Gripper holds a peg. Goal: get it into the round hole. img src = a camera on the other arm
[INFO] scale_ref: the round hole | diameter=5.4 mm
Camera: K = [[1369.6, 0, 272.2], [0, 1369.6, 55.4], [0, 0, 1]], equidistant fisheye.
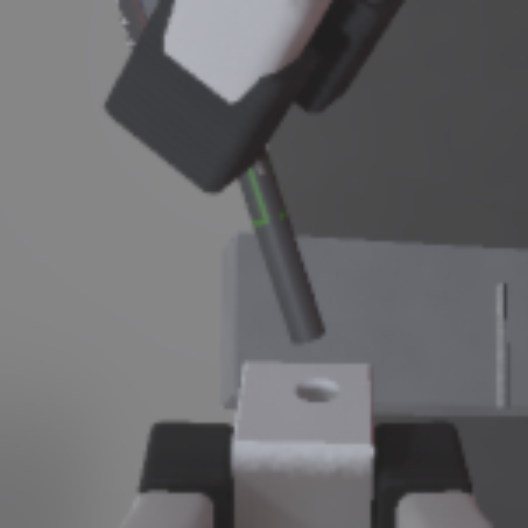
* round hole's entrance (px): (317, 390)
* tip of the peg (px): (308, 336)
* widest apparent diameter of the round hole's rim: 45 px
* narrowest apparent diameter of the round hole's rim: 24 px
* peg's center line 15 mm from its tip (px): (268, 215)
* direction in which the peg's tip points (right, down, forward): [0.30, 0.95, 0.10]
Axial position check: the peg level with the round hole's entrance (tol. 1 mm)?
no
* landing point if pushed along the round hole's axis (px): (308, 402)
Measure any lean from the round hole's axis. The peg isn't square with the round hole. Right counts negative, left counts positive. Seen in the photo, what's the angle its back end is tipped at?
18°
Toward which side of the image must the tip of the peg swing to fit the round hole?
Left
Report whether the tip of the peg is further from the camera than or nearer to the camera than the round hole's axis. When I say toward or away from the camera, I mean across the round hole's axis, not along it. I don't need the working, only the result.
nearer
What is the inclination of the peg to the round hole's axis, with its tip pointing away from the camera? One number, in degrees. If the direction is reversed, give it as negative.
-12
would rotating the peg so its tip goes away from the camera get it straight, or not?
yes
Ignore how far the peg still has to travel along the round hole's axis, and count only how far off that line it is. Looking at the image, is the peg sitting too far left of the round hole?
Yes
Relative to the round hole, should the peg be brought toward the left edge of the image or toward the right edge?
It should be brought toward the right edge.
